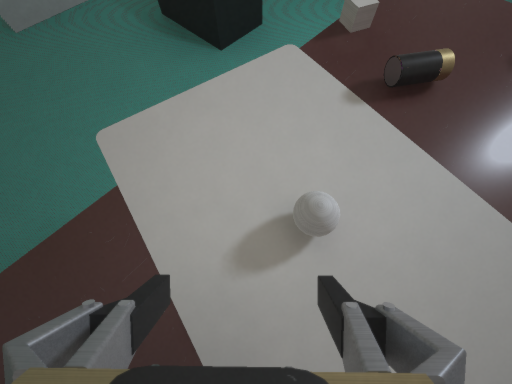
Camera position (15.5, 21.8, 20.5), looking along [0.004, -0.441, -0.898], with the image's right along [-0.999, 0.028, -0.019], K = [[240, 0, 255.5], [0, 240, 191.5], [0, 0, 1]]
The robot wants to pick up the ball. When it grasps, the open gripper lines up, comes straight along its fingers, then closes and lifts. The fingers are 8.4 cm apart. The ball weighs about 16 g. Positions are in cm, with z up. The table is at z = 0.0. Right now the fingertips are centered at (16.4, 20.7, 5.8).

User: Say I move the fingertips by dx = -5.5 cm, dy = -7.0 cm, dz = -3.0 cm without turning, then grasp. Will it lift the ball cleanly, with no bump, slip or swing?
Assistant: Yes

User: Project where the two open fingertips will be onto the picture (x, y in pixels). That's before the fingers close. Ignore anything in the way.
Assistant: (261, 196) and (365, 196)

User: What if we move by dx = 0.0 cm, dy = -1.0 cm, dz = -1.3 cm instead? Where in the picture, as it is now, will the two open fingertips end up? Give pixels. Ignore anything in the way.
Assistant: (179, 273) and (310, 274)

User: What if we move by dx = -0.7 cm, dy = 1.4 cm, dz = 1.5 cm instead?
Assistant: (169, 317) and (341, 319)

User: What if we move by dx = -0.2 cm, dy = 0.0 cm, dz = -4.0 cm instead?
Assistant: (192, 293) and (308, 294)

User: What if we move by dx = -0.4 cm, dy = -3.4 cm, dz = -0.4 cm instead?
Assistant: (185, 233) and (315, 234)

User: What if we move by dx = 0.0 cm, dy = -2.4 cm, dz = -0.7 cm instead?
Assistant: (178, 250) and (309, 251)

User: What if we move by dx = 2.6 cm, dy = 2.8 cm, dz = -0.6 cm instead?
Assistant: (119, 347) and (273, 349)

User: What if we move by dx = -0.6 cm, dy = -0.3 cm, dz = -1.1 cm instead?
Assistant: (186, 285) and (322, 286)

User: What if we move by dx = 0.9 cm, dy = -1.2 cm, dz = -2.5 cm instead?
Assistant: (172, 273) and (294, 274)
